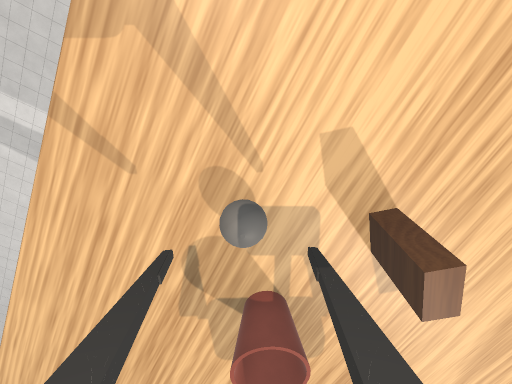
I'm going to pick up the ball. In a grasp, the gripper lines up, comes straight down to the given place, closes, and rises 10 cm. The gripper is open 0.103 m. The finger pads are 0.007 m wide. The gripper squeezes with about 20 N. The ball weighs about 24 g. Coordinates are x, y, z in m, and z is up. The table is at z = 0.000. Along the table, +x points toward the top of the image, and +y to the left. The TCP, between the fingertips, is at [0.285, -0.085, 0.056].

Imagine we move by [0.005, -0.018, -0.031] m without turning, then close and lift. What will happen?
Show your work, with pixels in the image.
Open fingertips: [203, 226] and [321, 224]
Their height above the table: 0.025 m
Way in: clear.
The fingers overlap it by 0.017 m from their tips.
Width at the pads: 0.040 m
Once gripped, the pads press on it about 10° from head-on.
Weight: about 24 g
Center of mass: [243, 223], 0.000 m horizontally from the middle of where it's gripped
The pads can hold that.
Answer: It's held firmly, and lifts cleanly.

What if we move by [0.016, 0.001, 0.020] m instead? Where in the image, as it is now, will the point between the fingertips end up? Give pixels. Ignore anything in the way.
[237, 249]

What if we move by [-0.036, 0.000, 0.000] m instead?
[241, 288]
